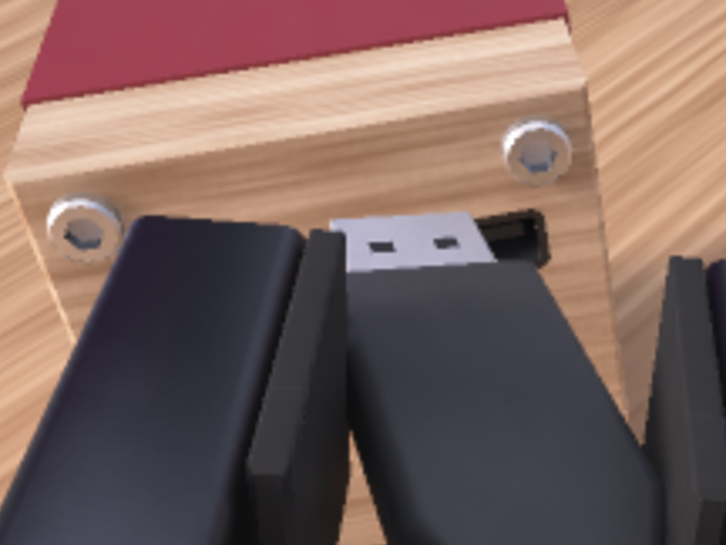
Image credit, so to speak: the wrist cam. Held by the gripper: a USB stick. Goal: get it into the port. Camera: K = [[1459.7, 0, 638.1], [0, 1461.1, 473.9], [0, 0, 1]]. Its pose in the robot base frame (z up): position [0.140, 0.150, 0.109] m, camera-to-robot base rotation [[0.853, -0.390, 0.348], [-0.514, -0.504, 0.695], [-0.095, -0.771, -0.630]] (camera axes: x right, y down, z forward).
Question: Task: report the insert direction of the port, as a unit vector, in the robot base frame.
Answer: [0.36, 0.93, 0.00]
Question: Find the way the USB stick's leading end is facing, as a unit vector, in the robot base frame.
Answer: [0.21, 0.98, 0.00]
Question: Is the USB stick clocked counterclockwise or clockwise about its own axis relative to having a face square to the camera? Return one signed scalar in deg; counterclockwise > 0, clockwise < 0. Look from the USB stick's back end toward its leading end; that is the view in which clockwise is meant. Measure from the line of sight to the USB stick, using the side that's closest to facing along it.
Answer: -22
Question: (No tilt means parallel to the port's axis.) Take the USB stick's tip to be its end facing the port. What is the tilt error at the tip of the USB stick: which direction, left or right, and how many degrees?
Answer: Left, 9°
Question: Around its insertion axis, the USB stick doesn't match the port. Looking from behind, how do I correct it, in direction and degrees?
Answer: Counter-clockwise by 12°
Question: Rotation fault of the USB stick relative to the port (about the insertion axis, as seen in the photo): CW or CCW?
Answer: CW
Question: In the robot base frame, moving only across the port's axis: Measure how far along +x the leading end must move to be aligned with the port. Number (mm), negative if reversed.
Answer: 6
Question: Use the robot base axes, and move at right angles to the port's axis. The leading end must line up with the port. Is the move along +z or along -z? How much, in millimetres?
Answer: 9 mm -z
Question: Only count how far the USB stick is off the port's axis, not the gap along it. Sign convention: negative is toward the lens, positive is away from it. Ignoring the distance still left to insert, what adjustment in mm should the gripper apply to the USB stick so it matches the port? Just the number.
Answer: 9
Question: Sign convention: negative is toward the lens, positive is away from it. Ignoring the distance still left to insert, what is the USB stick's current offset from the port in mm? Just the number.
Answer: -9
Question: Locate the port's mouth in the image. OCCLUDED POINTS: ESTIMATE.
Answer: (475, 249)
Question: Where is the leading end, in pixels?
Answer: (400, 238)
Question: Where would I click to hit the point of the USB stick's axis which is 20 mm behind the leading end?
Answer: (454, 359)
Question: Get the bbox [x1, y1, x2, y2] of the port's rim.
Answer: [406, 216, 542, 282]
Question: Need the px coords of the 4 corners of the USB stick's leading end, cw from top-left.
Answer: (328, 218), (469, 210), (468, 257), (329, 267)
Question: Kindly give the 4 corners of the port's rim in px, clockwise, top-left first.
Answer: (406, 238), (535, 216), (542, 260), (416, 282)
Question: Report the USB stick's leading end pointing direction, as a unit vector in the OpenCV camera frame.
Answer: [-0.32, -0.57, 0.75]
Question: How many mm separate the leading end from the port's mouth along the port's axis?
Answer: 12 mm
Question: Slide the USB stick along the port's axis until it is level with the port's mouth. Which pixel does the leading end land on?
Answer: (393, 172)
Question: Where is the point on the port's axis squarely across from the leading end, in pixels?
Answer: (488, 317)
